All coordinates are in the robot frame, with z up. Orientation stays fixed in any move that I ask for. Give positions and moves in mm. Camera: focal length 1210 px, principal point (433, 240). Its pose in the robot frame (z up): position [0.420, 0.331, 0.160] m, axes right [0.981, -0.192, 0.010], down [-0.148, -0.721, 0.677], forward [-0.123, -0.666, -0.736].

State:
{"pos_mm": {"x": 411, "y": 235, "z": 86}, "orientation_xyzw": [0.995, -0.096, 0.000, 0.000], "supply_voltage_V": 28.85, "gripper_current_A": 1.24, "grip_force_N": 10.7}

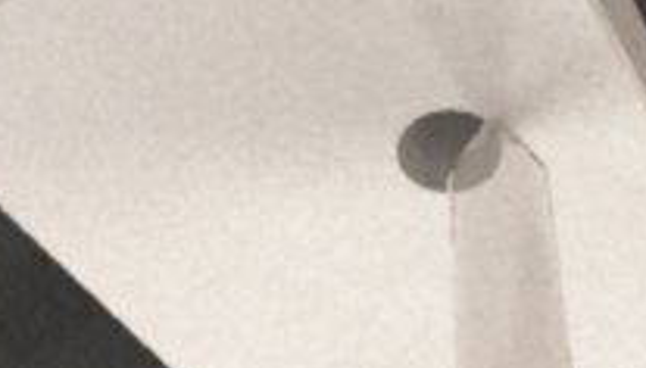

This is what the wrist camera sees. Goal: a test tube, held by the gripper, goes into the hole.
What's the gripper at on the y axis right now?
235 mm
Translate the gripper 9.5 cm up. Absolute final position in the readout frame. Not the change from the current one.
{"x": 411, "y": 235, "z": 181}
